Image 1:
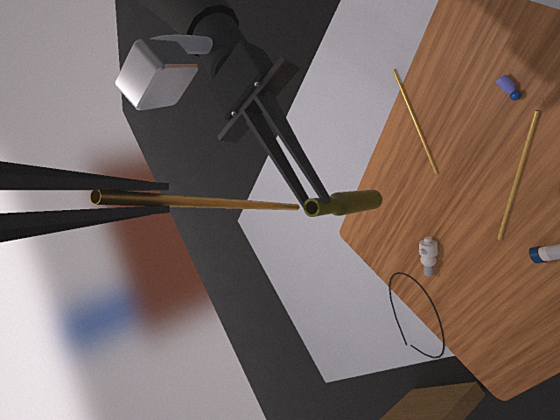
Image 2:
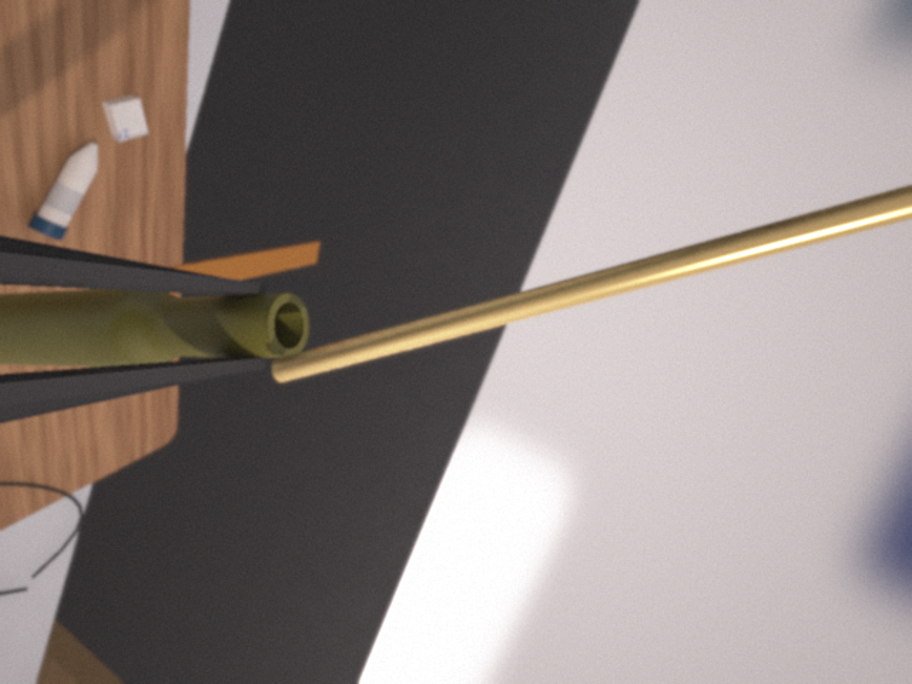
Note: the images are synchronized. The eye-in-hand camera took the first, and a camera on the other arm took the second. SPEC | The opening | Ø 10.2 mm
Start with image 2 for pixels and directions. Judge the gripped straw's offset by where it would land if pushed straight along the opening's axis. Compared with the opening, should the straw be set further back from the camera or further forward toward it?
Further back

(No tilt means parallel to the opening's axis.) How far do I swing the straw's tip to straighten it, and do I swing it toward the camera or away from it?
3°, away from the camera

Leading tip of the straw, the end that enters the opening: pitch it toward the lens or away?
Away
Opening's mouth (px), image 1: (311, 207)
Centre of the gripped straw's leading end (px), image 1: (296, 207)
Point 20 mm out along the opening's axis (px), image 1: (296, 209)
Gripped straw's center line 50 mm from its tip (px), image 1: (267, 205)
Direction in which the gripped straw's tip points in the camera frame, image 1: [0.42, 0.04, 0.91]
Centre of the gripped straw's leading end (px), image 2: (279, 370)
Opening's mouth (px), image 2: (289, 325)
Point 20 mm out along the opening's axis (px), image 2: (370, 324)
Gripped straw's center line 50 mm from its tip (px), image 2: (514, 307)
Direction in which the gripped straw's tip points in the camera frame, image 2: [-0.92, 0.25, 0.30]
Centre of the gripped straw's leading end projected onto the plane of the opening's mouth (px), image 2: (268, 370)
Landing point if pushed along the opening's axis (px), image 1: (298, 207)

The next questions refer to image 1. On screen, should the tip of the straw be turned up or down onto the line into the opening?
up

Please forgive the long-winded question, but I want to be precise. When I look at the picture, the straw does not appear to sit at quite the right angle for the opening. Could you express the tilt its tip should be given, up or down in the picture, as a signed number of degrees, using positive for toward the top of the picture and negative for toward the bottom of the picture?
+4°
